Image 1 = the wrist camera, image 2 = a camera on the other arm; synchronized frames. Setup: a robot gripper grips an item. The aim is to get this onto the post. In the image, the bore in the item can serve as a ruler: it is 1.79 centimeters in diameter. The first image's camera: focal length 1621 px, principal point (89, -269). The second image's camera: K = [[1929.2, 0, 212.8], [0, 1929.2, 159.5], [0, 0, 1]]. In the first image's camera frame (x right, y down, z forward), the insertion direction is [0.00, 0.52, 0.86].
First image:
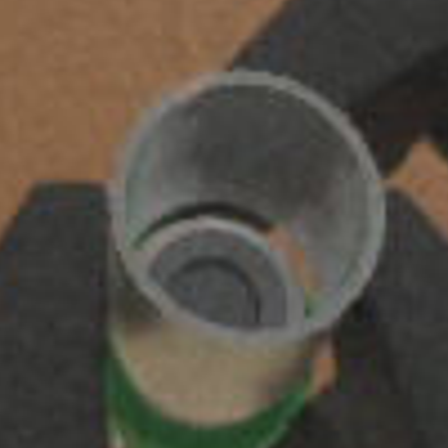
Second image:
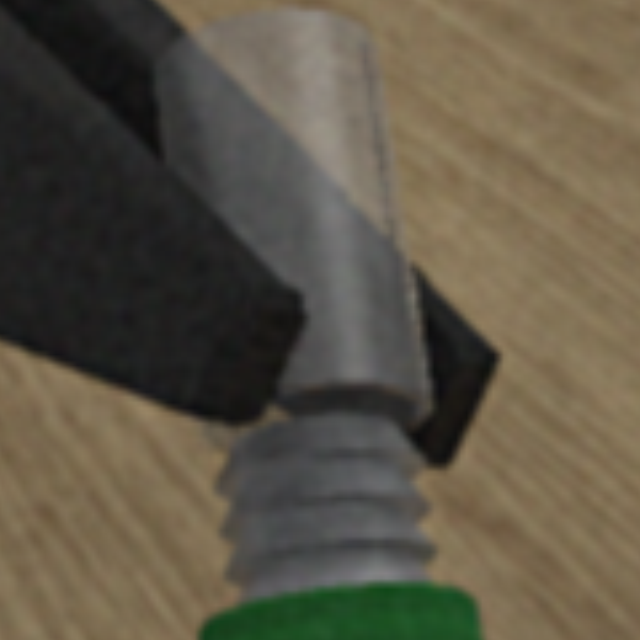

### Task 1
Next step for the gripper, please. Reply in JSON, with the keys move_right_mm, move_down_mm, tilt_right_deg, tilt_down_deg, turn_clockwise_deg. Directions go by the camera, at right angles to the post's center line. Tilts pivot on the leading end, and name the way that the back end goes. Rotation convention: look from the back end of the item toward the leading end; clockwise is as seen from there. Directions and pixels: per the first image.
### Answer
{"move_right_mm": -0.1, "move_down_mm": 0.1, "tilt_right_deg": 0, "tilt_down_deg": 0, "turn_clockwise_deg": 0}
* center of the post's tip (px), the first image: (213, 304)
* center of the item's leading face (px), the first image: (215, 300)
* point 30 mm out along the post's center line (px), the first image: (240, 219)
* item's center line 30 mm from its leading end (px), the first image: (243, 215)
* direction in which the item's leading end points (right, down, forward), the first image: [0.00, 0.51, 0.86]
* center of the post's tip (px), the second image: (314, 438)
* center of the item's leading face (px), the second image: (312, 423)
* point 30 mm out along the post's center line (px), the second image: (273, 113)
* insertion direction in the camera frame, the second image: [0.10, 0.91, -0.41]
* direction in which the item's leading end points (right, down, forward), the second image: [0.10, 0.91, -0.41]
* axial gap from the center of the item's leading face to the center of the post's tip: 1.3 mm
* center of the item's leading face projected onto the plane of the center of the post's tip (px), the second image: (314, 438)
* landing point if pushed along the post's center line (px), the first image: (214, 303)
